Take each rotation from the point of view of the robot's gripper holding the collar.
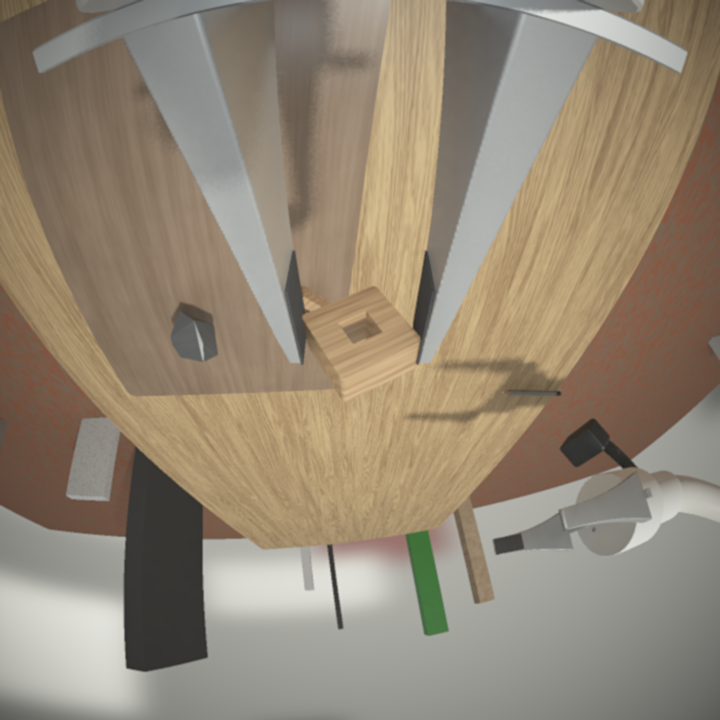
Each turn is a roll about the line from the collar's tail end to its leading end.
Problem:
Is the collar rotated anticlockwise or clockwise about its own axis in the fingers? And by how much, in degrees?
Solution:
anticlockwise, 30 deg
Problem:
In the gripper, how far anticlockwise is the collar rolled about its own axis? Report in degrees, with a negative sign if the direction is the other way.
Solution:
30
